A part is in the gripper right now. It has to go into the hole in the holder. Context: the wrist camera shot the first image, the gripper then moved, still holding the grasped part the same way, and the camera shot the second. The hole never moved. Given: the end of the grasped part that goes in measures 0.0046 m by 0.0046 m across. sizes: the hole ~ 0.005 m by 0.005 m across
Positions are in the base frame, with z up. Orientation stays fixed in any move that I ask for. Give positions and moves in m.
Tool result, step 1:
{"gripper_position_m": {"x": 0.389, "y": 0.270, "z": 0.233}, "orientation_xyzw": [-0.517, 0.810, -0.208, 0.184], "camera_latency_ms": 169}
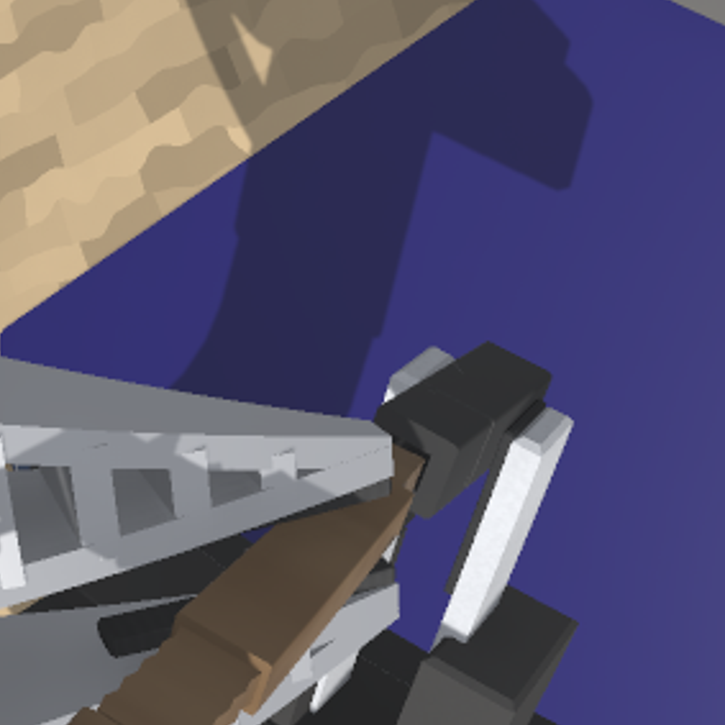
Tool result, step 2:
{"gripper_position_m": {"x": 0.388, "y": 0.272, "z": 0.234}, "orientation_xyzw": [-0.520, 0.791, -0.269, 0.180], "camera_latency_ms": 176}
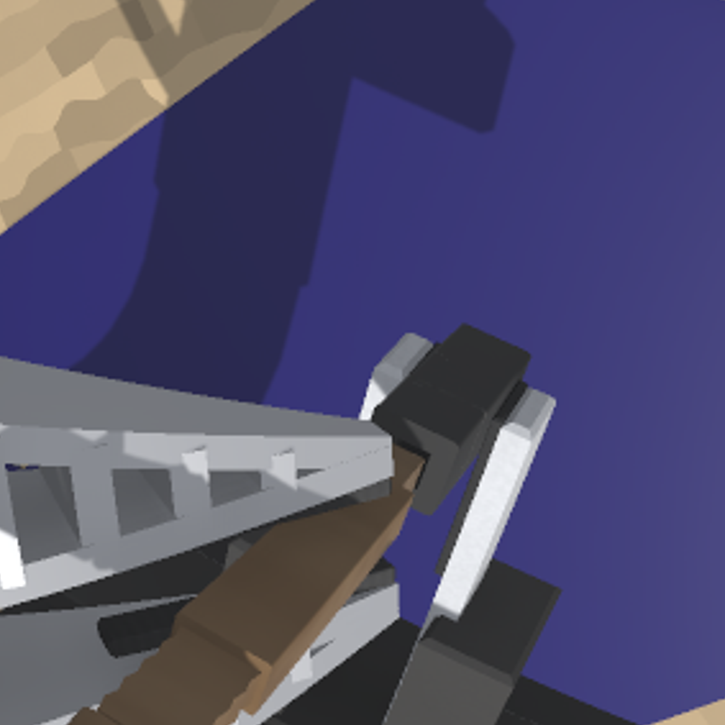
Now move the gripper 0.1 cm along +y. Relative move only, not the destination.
{"x": 0.000, "y": 0.001, "z": 0.000}
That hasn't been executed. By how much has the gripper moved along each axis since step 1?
{"x": -0.001, "y": 0.002, "z": 0.001}
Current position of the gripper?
{"x": 0.388, "y": 0.272, "z": 0.234}
